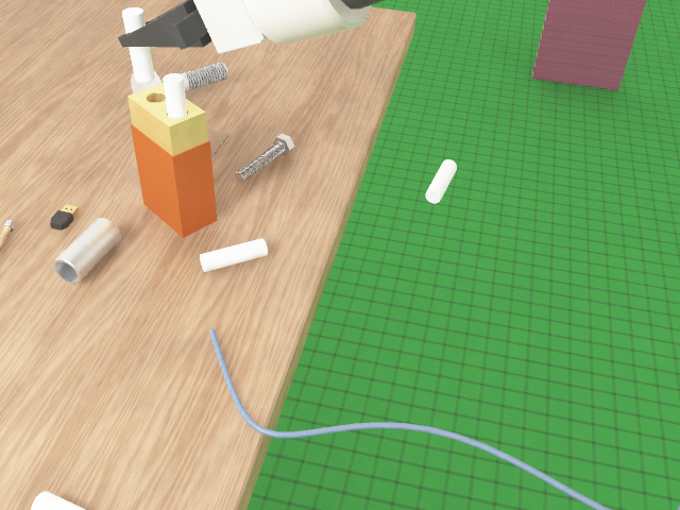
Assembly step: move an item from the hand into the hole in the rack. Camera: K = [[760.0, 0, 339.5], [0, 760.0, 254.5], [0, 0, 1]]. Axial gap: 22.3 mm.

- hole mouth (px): x=156, y=97
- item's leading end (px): x=145, y=78
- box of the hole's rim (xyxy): [146, 92, 166, 102]
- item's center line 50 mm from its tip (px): x=133, y=19
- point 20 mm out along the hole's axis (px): x=153, y=75
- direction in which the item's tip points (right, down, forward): [0.00, 0.76, 0.65]
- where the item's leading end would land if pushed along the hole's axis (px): x=148, y=103
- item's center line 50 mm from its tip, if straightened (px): x=136, y=19
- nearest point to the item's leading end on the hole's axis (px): x=152, y=73

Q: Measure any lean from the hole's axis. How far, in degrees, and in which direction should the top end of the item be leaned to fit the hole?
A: 2° to the right

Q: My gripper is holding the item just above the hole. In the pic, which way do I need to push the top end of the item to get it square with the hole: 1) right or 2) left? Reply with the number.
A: 1

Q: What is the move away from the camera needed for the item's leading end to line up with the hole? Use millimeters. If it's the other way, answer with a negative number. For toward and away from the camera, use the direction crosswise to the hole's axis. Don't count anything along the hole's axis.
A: 8.6

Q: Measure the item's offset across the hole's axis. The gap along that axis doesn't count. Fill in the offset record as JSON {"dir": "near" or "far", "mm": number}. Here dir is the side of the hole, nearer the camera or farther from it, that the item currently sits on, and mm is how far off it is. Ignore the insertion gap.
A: {"dir": "near", "mm": 8.6}

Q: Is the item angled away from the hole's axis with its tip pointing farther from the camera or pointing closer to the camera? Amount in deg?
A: closer, 2 degrees
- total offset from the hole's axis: 10.9 mm
